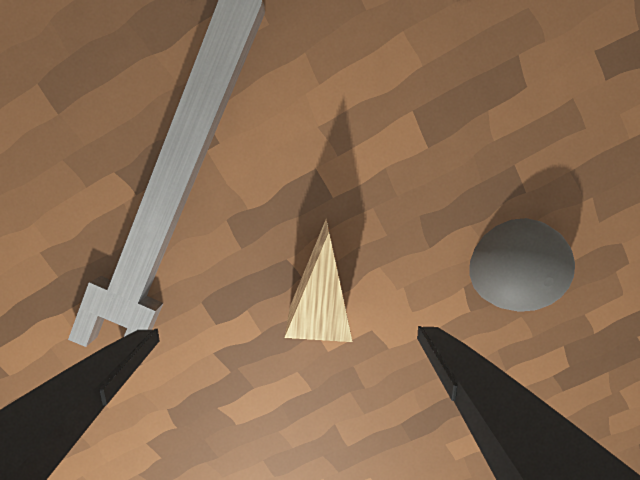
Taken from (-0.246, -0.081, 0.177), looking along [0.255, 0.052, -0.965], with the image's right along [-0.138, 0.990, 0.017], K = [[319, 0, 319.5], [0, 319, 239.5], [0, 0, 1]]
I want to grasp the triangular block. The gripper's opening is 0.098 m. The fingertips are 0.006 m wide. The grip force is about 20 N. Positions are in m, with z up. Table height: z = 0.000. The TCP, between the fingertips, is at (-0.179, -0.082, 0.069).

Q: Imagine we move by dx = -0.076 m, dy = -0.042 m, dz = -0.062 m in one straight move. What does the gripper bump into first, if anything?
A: Nothing

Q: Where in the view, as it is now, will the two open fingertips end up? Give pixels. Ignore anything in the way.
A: (133, 122) and (329, 123)

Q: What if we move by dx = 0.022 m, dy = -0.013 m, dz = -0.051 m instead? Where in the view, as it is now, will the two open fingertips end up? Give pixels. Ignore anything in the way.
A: (179, 316) and (357, 314)

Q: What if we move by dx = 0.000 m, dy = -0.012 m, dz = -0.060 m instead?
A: (187, 273) and (362, 271)

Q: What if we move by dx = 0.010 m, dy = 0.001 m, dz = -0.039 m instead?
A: (197, 310) and (391, 308)

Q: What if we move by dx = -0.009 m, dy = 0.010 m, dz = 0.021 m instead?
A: (160, 348) and (475, 345)

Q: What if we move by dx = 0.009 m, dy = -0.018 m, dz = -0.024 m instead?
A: (144, 318) and (359, 316)

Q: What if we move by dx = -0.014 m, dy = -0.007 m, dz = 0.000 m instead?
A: (139, 299) and (406, 296)

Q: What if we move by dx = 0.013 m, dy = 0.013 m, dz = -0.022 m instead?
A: (211, 337) and (424, 335)
